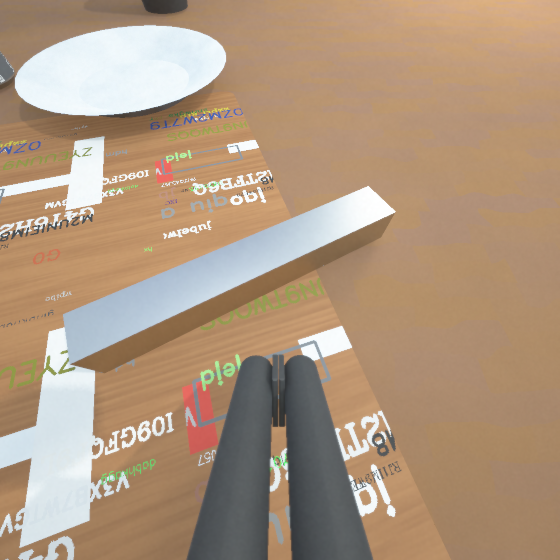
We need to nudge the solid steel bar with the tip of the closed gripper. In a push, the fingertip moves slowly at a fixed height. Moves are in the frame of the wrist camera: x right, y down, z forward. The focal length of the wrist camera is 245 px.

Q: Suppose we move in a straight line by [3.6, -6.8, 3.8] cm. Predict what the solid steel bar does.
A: It slides, and turns counterclockwise by about 15° (seen from above).

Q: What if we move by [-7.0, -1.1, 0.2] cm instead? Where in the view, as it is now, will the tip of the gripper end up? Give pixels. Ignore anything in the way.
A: [93, 344]

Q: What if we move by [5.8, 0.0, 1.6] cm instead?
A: [411, 360]
